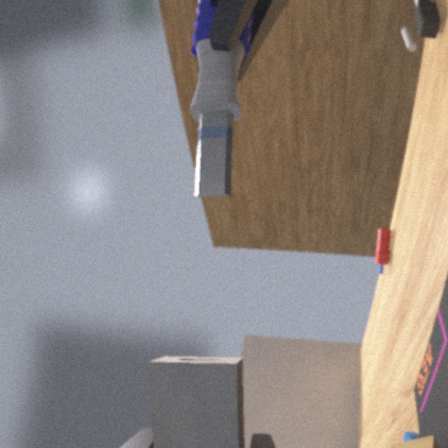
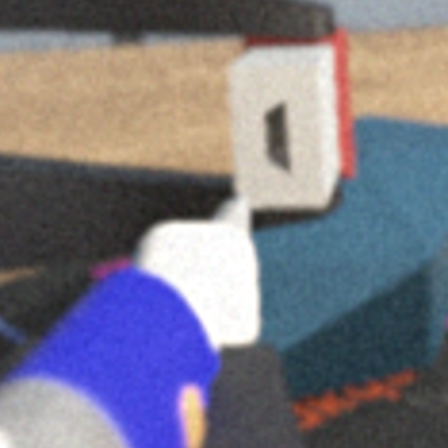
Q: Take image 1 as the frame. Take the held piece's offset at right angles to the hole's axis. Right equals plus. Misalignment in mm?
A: 2 mm
